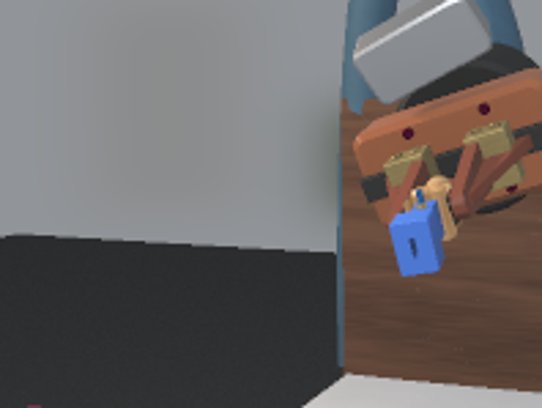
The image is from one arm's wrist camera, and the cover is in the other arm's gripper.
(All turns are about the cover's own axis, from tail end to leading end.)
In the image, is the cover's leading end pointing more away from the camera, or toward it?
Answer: Toward
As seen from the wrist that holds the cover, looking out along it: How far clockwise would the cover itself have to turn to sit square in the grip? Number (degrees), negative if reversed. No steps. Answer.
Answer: 7
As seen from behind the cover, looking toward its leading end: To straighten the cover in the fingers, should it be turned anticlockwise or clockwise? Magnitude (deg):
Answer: Clockwise, 7°
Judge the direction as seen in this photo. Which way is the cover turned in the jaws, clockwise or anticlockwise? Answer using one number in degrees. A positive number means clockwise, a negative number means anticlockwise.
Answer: 7
